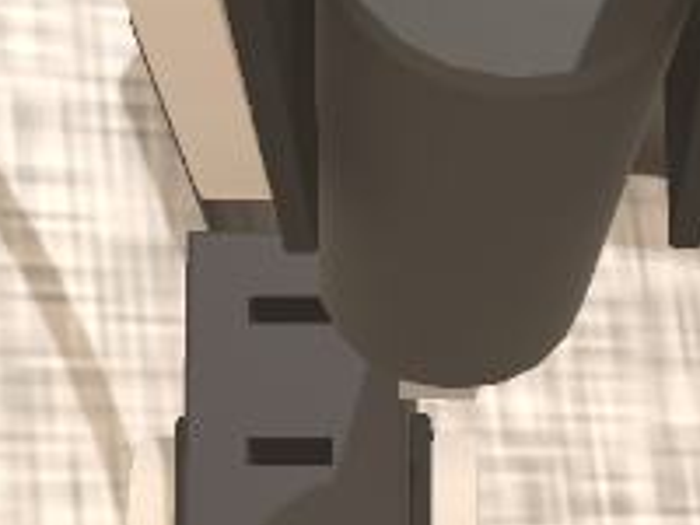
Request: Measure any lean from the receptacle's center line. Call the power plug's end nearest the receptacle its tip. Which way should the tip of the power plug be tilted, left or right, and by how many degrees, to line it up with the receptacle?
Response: Right, 6 degrees
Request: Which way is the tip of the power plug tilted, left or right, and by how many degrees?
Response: Left, 6 degrees
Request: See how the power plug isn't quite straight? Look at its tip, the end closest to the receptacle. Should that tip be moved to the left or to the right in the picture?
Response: Right
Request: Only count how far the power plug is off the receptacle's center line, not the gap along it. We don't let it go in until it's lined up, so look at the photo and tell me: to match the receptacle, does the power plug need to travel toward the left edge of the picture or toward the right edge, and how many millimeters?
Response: Toward the left edge, 13.1 mm
